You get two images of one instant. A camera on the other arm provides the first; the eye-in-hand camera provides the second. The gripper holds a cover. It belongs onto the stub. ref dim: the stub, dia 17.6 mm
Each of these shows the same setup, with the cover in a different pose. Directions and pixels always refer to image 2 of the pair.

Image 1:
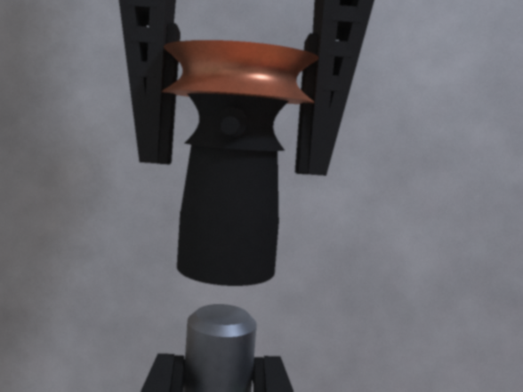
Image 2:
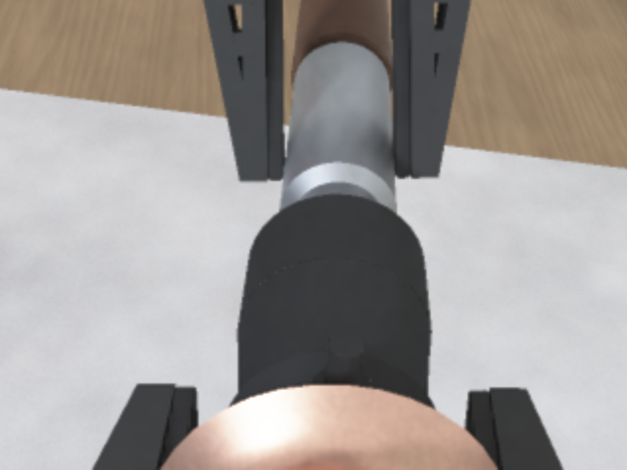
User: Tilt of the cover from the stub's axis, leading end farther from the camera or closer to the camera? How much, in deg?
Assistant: 0.0°
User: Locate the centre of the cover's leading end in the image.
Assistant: [336, 268]
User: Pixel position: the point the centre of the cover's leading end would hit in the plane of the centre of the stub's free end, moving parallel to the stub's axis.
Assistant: [338, 221]
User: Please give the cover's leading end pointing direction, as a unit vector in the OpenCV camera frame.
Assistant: [-0.03, -0.38, 0.92]

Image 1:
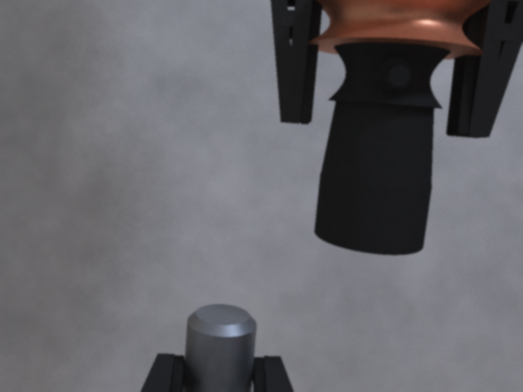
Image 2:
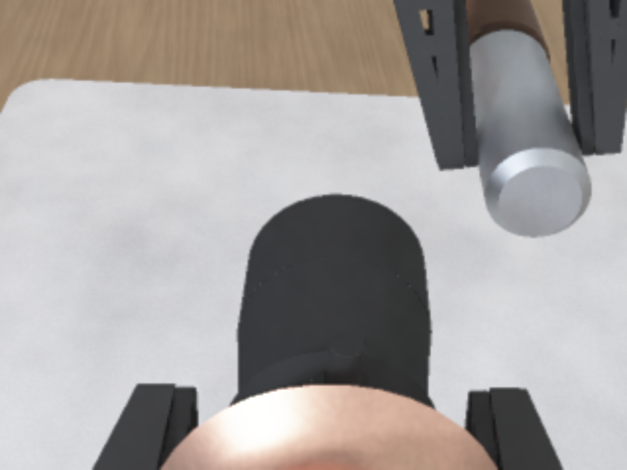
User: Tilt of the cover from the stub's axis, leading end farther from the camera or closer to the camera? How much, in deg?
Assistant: farther, 2.5°
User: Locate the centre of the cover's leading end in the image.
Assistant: [336, 268]
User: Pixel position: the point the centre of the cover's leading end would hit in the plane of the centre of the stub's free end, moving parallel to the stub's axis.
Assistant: [338, 171]
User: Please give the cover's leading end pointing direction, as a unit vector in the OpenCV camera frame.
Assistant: [-0.03, -0.38, 0.92]
